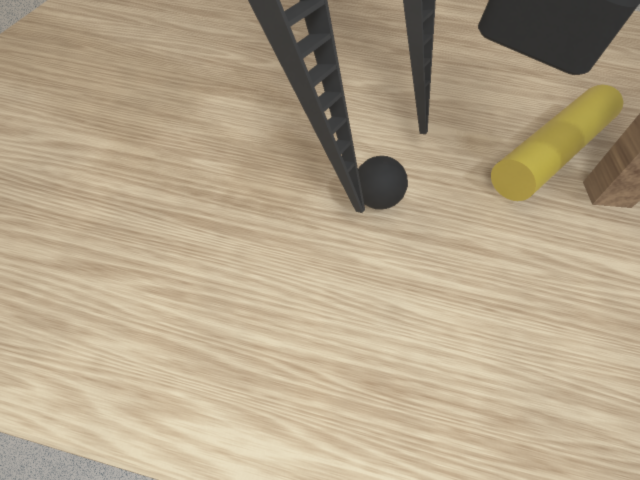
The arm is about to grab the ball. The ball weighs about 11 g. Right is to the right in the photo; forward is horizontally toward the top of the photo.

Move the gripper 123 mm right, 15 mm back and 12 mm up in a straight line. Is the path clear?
No.
